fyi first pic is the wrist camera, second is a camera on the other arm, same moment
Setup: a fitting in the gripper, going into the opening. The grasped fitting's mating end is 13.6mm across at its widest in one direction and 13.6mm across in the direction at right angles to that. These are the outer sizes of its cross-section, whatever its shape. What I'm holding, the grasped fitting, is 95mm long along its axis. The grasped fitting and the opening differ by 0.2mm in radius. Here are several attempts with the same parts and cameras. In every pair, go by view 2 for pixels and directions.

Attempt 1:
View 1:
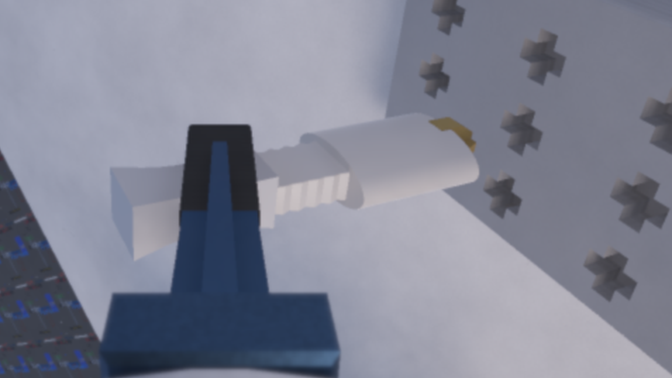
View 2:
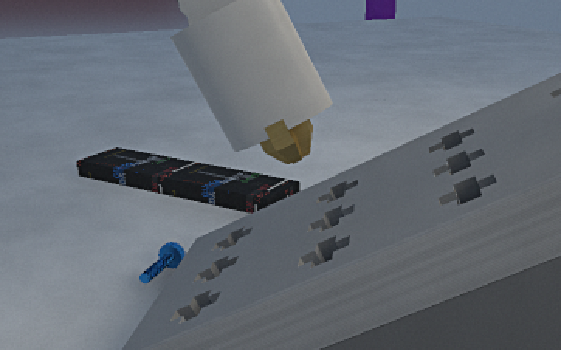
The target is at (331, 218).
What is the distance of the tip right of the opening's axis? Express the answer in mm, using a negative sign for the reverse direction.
0.0

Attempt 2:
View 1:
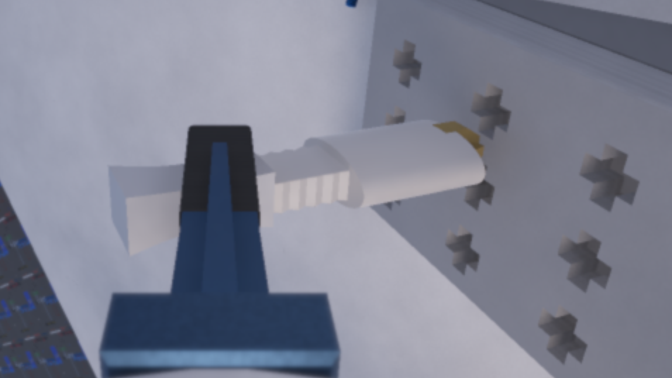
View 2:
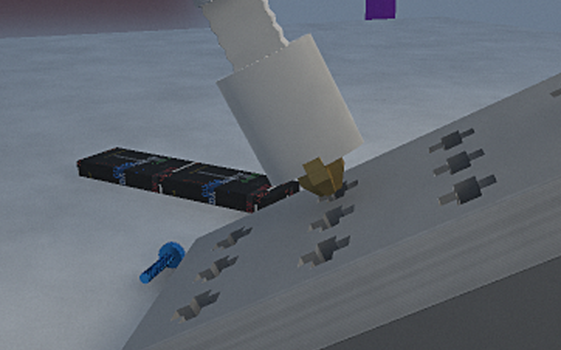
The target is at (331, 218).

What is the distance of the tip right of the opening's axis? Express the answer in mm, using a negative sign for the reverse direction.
3.7

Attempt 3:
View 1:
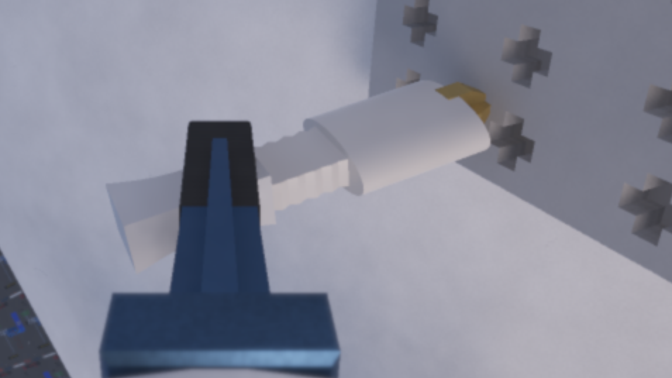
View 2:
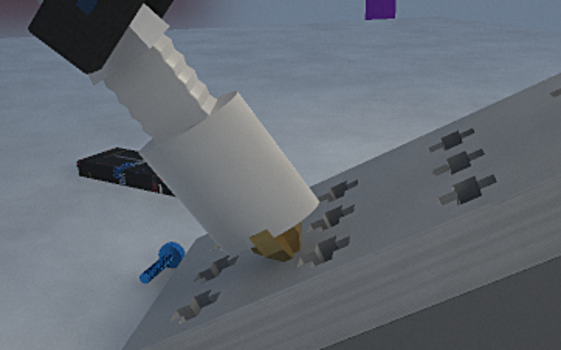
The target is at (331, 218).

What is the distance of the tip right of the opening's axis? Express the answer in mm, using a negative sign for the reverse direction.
-13.8

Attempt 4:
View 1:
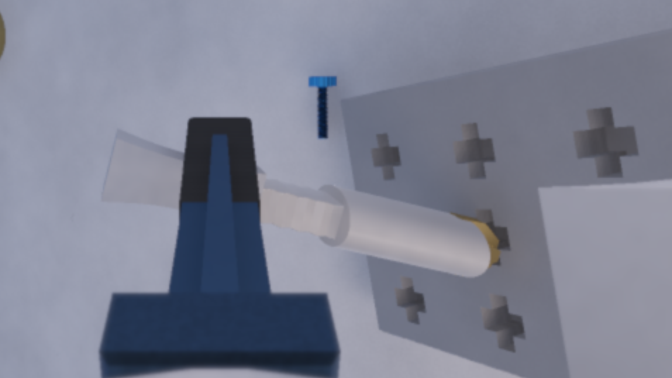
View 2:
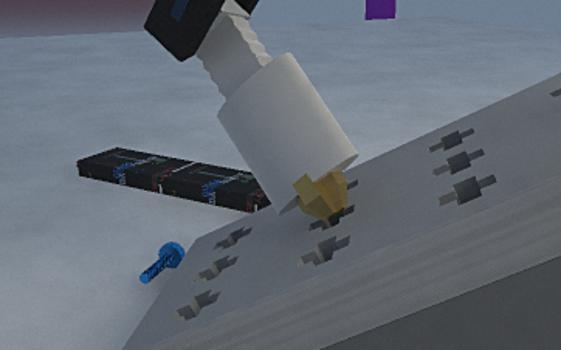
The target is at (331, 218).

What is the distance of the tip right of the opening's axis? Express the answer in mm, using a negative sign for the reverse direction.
1.7

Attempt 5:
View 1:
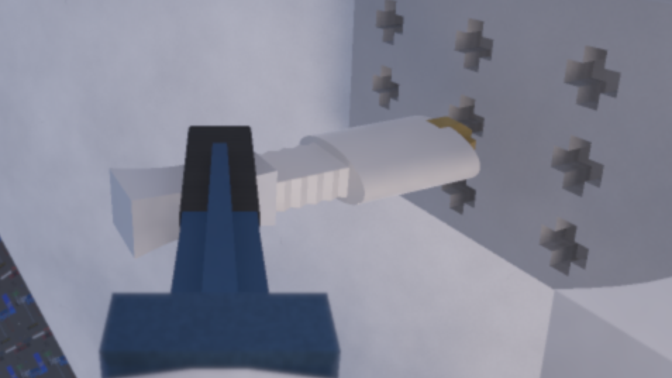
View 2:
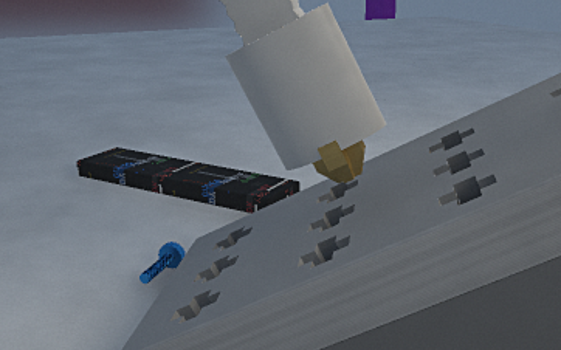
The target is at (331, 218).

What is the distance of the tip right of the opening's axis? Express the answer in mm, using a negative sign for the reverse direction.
9.8

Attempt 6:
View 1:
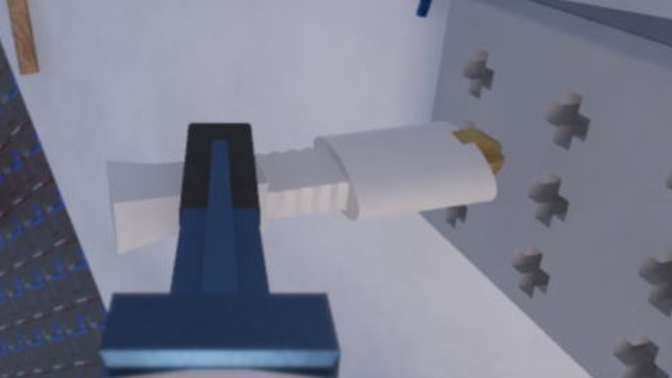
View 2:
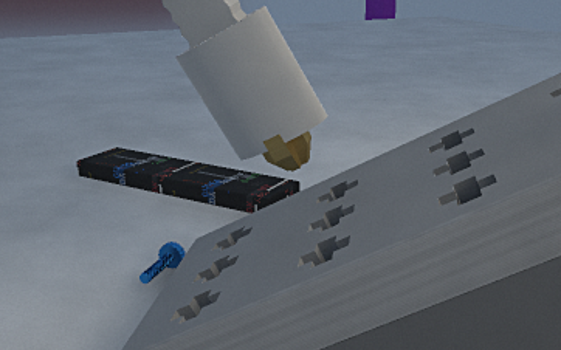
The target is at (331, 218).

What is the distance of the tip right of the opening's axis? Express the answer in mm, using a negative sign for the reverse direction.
-0.9
